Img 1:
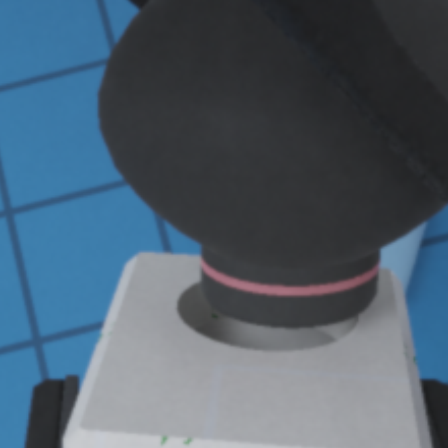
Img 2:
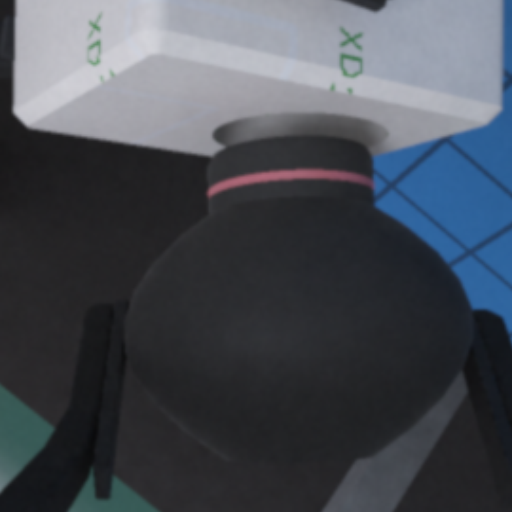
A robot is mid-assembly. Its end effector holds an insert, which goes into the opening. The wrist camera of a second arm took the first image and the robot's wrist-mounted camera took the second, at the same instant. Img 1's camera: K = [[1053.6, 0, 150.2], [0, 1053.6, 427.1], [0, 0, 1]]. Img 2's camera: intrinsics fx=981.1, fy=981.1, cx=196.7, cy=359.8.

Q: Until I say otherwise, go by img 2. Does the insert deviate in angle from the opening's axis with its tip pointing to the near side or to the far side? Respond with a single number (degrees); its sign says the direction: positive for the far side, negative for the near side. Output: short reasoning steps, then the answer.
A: If it were straight, the insert would be seen about 77° from end-on
It's seen about 76° from end-on
Its back end leans 77 - 76 = 1° to the near side, so its tip points to the far side
=> +1
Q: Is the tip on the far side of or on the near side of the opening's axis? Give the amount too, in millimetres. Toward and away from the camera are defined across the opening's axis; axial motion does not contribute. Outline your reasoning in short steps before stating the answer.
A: Img 2: tip at x=289, y=156, opening at x=299, y=136
Img 1: tip at x=288, y=293, opening at x=266, y=308
Let g be the gap along the axis, d the offset away from img 2's camera, and s the offset to the right in img 2
s ≈ -1.1 mm
In img 2 it looks 2.3 mm out along the axis: 0.97 g + 0.24 d = 2.3
In img 1 it looks 2.1 mm across the axis (right is positive): 0.8 d - 0.6 s = 2.1
Solving: g = 1.9 mm, d = 1.8 mm
=> far side, 1.8 mm
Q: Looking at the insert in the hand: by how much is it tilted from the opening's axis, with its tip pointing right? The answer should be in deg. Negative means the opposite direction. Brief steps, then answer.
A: Tip at x=289, y=156
30 mm back along its center line: x=298, y=421
If it were straight, that would be at x=285, y=420
The difference has a component of 13.3 px right
At about 8.91 px/mm, that's 13.3 / 8.91 = 1.5 mm
Its back end leans asin(1.5 / 30) = 3° that way, so its tip points left
=> -3
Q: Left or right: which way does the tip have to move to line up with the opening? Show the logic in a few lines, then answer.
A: Tip at x=289, y=156, opening at x=299, y=136
Gap along the axis ≈ 1.9 mm
Pushed straight in, it lands at x=289, y=140
Its miss has a component of 9.7 px left
Scale that way ≈ 8.91 px/mm
Offset = 9.7 / 8.91 = 1.1 mm
=> right
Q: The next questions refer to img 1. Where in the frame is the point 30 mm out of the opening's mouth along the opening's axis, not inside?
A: x=291, y=15
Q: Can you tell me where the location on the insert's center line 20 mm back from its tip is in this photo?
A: x=296, y=102
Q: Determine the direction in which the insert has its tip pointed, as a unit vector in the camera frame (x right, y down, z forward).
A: [0.03, 0.86, 0.51]
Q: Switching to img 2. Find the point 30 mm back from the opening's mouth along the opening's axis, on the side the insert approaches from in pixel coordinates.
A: x=295, y=404
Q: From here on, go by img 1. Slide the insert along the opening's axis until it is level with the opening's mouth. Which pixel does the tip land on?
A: x=286, y=309
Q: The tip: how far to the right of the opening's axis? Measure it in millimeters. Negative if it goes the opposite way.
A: +2.1
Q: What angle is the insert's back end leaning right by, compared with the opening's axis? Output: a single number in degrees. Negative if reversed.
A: -3
